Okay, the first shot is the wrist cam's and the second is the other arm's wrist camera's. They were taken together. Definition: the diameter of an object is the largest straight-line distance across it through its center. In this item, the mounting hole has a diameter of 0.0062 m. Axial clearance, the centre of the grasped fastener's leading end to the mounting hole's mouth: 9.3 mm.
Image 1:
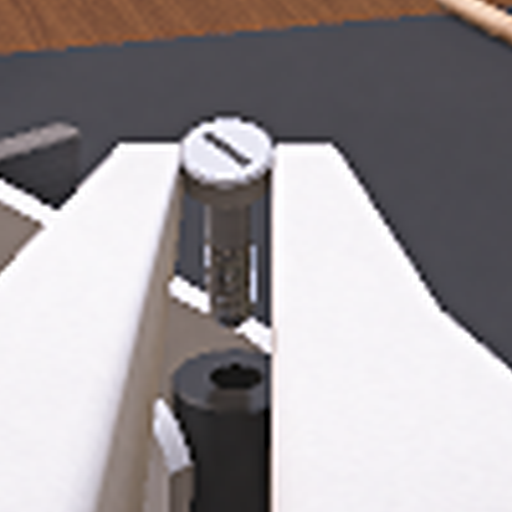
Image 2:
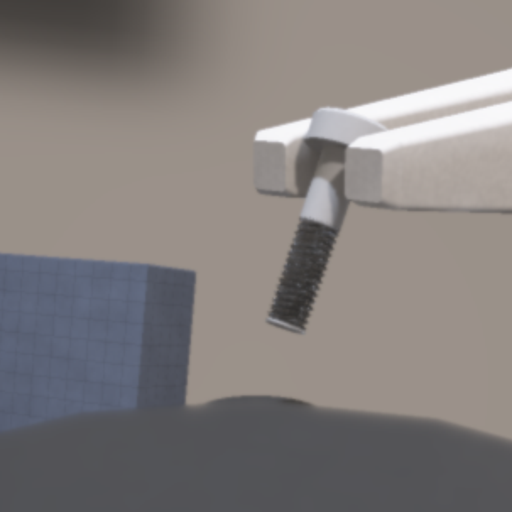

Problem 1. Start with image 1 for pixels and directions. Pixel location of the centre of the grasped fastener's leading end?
[230, 312]
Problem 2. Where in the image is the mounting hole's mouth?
[236, 377]
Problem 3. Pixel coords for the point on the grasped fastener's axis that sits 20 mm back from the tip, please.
[227, 181]
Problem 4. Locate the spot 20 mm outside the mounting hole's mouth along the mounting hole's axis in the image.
[238, 210]
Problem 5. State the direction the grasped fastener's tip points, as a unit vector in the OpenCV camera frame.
[0.01, 0.78, 0.62]
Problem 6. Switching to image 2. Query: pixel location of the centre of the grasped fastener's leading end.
[284, 328]
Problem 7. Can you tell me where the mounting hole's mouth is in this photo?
[259, 411]
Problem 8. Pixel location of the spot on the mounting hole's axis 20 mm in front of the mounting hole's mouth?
[262, 234]
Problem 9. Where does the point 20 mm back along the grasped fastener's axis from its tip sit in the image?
[341, 160]
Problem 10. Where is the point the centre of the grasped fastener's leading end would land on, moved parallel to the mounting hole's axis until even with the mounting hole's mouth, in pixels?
[282, 407]
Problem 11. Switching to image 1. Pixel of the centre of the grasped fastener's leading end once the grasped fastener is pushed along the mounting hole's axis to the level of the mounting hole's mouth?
[229, 389]
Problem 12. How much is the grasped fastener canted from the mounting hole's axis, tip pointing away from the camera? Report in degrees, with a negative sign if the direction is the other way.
24
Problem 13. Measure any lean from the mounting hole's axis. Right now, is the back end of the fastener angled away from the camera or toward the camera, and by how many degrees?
Toward the camera, 24 degrees
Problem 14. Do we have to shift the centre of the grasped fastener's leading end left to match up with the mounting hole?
no
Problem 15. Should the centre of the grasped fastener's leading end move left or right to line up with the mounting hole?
right
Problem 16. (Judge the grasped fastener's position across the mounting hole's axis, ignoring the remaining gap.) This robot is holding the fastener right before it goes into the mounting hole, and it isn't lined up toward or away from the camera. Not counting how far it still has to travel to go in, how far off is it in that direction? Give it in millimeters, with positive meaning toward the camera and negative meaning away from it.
+3 mm
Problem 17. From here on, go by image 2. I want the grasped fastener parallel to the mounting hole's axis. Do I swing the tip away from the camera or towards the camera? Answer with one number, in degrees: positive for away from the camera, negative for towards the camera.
16
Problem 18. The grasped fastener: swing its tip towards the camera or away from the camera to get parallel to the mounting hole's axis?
away
